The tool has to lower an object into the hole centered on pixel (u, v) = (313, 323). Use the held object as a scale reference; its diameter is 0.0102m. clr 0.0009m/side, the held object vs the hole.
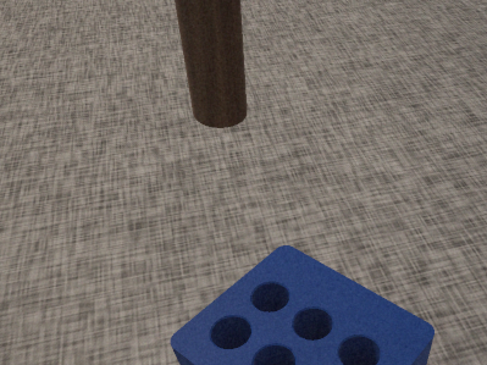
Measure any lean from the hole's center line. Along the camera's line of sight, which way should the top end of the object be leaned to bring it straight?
Away from the camera
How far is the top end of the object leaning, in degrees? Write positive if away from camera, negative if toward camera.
-5°
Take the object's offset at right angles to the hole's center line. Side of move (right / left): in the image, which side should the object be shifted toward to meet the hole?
Right
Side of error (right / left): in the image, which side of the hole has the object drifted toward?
Left
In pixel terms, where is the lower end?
[220, 111]
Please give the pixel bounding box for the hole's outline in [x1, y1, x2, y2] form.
[293, 307, 332, 339]
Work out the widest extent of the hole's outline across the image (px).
40
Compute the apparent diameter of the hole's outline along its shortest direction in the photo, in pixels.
31
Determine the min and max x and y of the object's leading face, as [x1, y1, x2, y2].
[193, 96, 247, 127]
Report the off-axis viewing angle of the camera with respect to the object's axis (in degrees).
56
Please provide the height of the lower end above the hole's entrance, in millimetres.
68.6
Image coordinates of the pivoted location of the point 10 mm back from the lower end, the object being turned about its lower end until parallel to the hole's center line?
[209, 58]
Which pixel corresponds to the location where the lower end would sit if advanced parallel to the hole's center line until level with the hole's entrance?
[262, 326]
